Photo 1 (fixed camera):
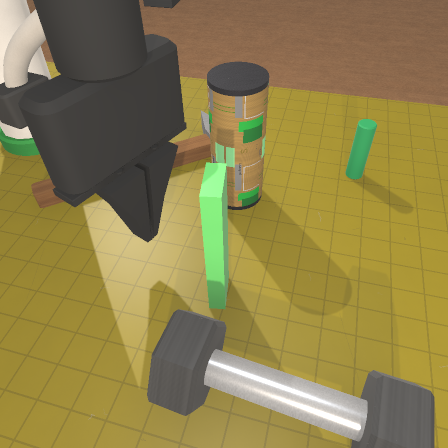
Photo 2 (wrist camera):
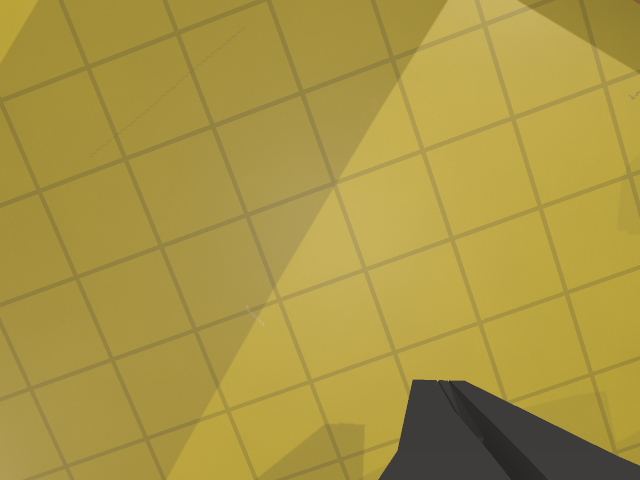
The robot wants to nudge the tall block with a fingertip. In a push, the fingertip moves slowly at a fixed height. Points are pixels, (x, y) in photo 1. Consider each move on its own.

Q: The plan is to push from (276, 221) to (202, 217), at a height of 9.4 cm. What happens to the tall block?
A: It starts to tip over.

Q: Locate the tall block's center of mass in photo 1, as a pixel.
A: (216, 244)

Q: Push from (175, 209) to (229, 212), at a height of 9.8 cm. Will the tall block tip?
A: Yes.
